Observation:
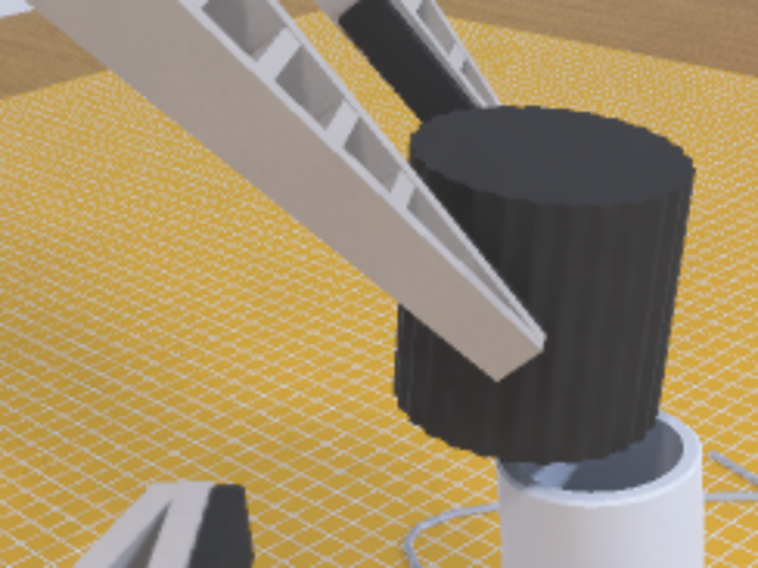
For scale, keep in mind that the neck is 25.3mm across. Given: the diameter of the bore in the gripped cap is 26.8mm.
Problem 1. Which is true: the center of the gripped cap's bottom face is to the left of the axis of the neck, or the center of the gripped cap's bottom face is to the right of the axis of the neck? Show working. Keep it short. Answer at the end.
Bottom at (526,395), neck at (598,448)
Gap along the axis ≈ 5.7 mm
Pushed straight on, it lands at (528,436)
Its miss has a component of 69.0 px to the left
Scale that way ≈ 8.13 px/mm
Offset = 69.0 / 8.13 = 8.5 mm
=> Left
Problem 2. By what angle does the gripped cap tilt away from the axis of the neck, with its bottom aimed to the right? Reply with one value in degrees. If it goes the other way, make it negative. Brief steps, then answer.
Bottom at (526,395)
30 mm back along its center line: (551,165)
If it were straight, that would be at (511,163)
The difference has a component of 39.3 px to the right
At about 8.77 px/mm, that's 39.3 / 8.77 = 4.5 mm
Its top leans asin(4.5 / 30) = 9° that way, so its bottom points to the left
=> -9
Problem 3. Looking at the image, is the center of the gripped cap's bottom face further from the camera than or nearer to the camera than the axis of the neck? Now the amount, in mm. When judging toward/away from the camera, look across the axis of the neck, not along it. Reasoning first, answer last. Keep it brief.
Bottom at (526,395), neck at (598,448)
Gap along the axis ≈ 5.7 mm
Pushed straight on, it lands at (528,436)
Its miss has a component of 15.3 px further from the camera
Scale that way ≈ 4.0 px/mm
Offset = 15.3 / 4.0 = 3.8 mm
=> 3.8 mm further
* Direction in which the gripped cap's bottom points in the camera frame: [-0.10, 0.89, 0.45]
